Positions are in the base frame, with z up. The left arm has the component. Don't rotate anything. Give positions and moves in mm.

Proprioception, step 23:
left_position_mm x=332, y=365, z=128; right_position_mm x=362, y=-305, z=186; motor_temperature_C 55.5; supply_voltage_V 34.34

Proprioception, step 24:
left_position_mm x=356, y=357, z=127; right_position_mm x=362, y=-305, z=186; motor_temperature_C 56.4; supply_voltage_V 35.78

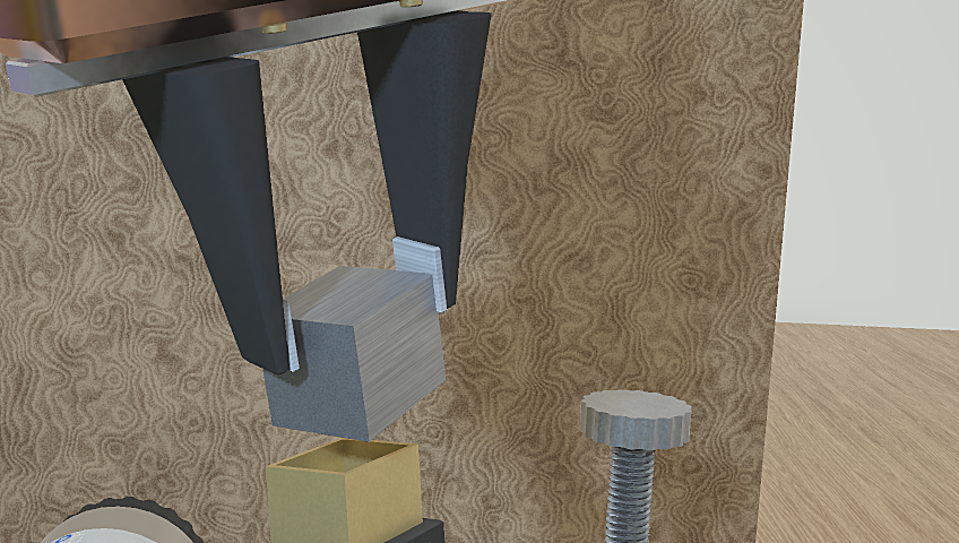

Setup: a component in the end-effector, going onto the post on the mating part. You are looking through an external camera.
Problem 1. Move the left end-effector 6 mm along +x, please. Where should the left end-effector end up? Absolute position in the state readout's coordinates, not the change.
x=362, y=357, z=127
